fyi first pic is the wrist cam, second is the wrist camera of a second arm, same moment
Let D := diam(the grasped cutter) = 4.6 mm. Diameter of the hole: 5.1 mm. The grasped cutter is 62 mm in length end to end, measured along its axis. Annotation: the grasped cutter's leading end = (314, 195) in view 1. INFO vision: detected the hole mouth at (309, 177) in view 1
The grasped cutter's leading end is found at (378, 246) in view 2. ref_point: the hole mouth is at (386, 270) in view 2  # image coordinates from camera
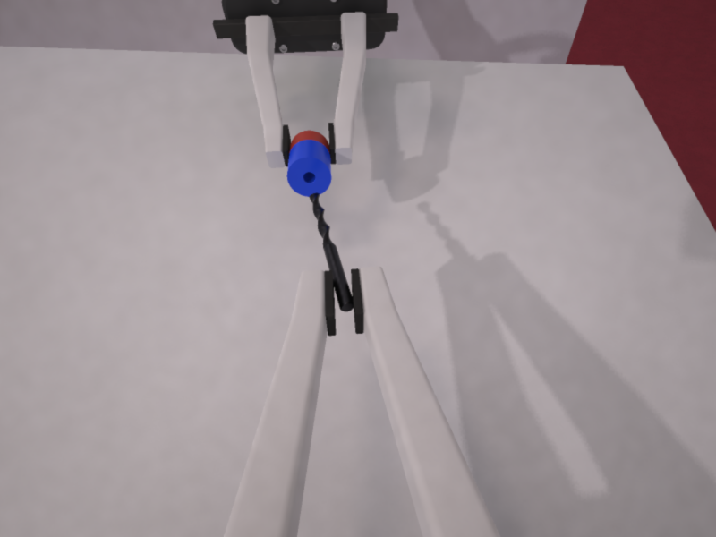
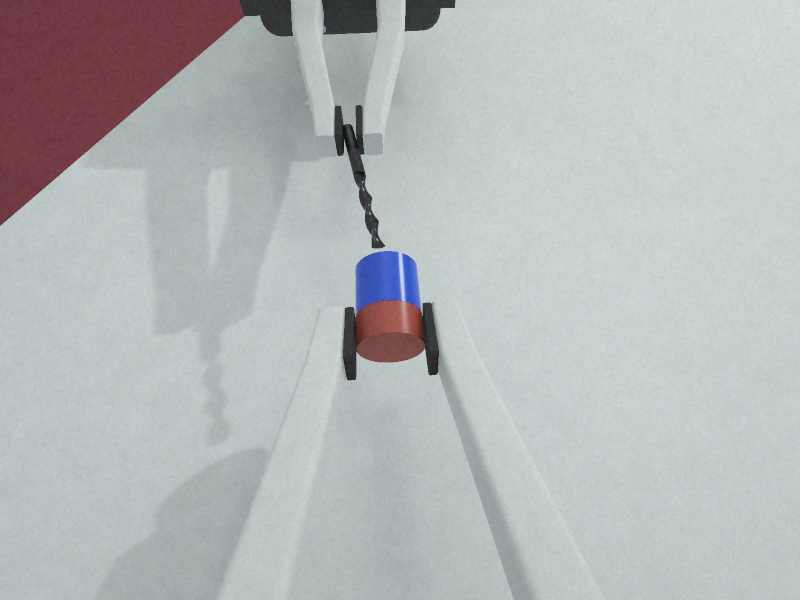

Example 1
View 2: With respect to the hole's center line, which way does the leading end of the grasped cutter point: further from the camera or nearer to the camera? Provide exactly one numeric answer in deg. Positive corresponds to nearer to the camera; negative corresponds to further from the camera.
1
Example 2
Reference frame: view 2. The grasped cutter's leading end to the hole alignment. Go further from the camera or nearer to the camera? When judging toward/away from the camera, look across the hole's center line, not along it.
nearer
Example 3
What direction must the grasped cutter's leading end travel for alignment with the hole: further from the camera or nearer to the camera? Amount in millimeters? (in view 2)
1.9 mm nearer
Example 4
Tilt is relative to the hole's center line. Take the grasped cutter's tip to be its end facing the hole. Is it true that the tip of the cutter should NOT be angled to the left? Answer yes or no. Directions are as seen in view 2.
no
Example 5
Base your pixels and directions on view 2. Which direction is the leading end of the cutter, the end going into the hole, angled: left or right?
right
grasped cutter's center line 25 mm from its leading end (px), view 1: (325, 232)
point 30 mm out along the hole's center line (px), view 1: (308, 219)
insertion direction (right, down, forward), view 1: [-0.07, -0.69, 0.72]
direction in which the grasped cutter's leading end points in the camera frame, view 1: [-0.24, -0.68, 0.69]
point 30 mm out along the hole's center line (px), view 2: (382, 199)
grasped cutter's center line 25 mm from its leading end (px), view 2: (364, 192)
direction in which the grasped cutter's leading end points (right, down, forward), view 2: [0.22, 0.83, -0.51]
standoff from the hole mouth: 11.1 mm
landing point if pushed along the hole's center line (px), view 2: (379, 274)
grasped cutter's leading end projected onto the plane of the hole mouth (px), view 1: (314, 181)
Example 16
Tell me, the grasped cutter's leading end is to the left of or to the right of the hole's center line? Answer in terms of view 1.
right
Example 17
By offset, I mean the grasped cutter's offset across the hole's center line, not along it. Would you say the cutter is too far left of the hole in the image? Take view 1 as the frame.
No
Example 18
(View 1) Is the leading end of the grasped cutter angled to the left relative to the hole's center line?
yes
